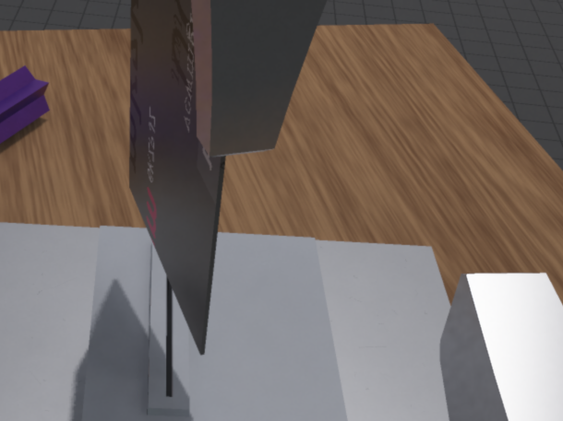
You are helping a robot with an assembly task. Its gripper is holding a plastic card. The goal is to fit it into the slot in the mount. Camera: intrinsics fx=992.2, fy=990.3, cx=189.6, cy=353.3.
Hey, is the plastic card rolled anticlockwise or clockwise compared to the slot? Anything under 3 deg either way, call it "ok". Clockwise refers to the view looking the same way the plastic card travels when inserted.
Anticlockwise
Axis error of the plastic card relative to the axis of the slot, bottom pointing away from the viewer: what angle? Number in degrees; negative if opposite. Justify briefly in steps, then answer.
Bottom at (164, 265)
50 mm back along its center line: (173, 83)
If it were straight, that would be at (179, 60)
The difference has a component of 20.0 px toward the viewer
At about 2.43 px/mm, that's 20.0 / 2.43 = 8.2 mm
Its back end leans asin(8.2 / 50) = 9° that way, so its bottom points away from the viewer
Answer: +9
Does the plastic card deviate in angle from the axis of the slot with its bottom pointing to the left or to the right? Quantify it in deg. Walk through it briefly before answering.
Bottom at (164, 265)
50 mm back along its center line: (173, 83)
If it were straight, that would be at (179, 60)
The difference has a component of 4.2 px to the left
At about 5.24 px/mm, that's 4.2 / 5.24 = 0.8 mm
Its back end leans asin(0.8 / 50) = 1° that way, so its bottom points to the right
Answer: Right, 1 deg
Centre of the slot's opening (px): (169, 315)
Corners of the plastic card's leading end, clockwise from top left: (130, 191), (134, 190), (202, 350), (198, 350)
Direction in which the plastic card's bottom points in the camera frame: [-0.06, 0.62, 0.79]
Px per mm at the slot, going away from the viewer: 2.7
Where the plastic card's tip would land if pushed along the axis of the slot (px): (160, 313)
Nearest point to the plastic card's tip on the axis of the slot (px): (173, 267)
